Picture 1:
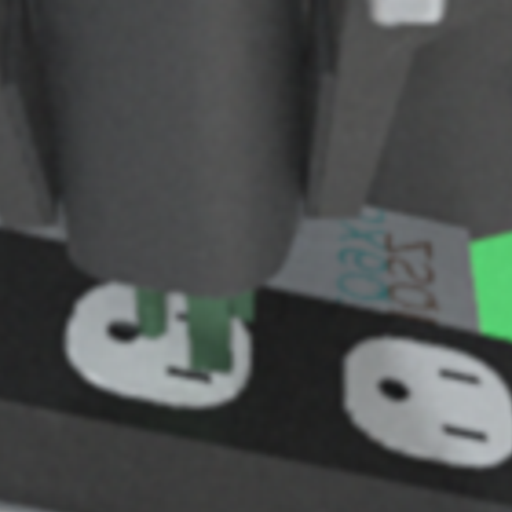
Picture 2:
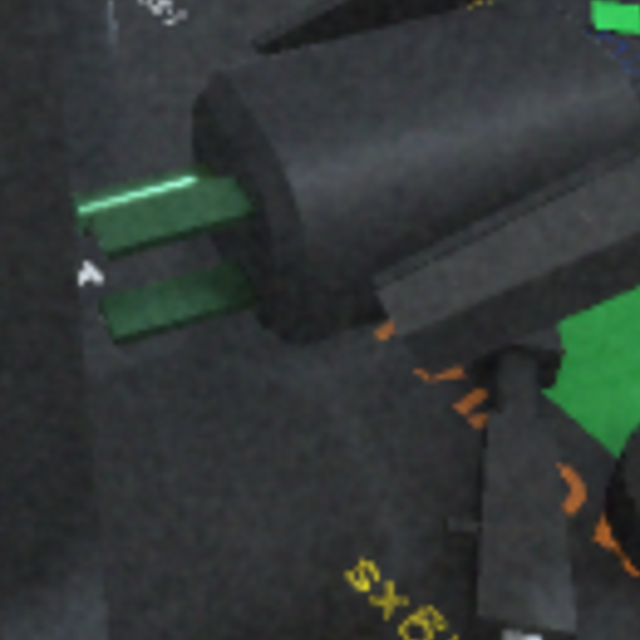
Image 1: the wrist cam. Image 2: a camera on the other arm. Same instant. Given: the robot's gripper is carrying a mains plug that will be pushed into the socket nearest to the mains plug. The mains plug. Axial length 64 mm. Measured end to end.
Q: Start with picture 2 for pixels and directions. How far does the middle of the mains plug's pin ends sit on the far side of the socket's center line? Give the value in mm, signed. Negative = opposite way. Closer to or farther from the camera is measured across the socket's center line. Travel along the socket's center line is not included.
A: -3
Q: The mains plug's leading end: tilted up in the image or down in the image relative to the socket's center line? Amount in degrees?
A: 10° down
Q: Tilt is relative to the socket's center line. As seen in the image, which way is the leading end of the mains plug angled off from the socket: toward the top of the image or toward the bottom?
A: bottom
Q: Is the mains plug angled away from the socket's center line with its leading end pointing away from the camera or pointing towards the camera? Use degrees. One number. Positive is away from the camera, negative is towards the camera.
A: -8
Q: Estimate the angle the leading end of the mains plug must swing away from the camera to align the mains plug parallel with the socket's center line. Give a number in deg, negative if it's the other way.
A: 8
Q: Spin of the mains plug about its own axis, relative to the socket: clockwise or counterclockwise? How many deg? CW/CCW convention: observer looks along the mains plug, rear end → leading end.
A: 10° clockwise
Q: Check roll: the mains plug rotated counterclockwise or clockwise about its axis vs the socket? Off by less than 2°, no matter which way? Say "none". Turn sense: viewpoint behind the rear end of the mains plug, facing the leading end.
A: Clockwise
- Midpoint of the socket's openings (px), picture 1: (160, 339)
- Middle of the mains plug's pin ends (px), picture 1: (190, 337)
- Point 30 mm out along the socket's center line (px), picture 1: (197, 176)
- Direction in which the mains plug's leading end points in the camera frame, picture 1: [0.02, 0.74, 0.67]
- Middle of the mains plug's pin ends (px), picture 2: (87, 250)
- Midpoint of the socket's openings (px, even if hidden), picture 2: (68, 222)
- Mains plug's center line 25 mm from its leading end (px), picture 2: (294, 194)
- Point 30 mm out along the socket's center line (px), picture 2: (329, 203)
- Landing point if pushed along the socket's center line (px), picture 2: (70, 251)
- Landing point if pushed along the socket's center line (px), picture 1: (187, 346)
